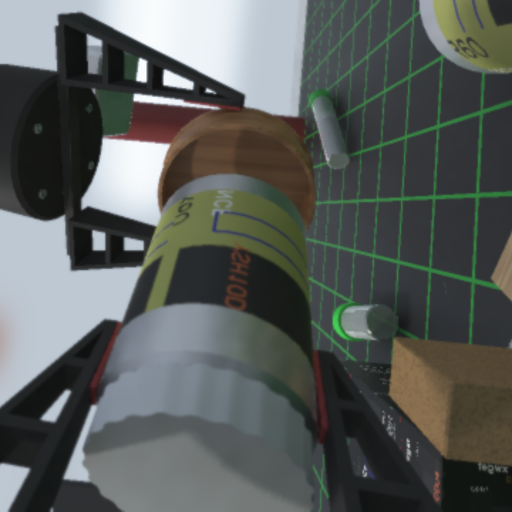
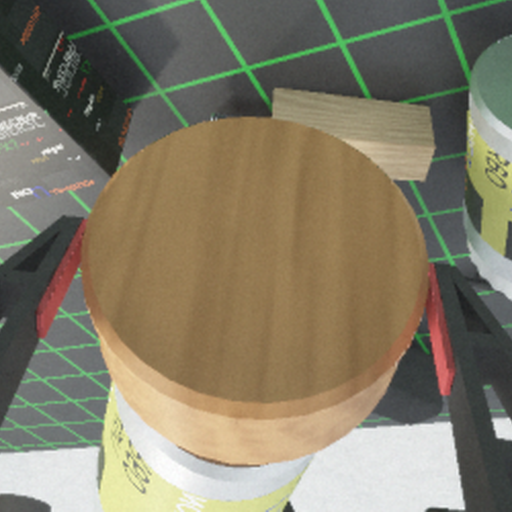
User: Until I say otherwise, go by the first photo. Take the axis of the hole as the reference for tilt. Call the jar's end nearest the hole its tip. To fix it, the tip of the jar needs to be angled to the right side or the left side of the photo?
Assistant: It needs to be angled to the left side.
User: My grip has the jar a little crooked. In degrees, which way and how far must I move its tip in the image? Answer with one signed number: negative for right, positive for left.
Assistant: 2°
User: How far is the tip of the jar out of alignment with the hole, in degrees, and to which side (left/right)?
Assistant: 2 degrees, right
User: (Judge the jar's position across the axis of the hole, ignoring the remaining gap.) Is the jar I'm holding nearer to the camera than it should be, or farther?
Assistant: It's farther than it should be.
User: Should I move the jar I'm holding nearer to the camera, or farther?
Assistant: I should move it nearer.
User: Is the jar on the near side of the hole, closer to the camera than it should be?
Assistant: No
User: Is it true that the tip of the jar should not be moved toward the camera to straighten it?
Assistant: Yes
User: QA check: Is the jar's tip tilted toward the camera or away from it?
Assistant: The tip is tilted 9° toward the camera.
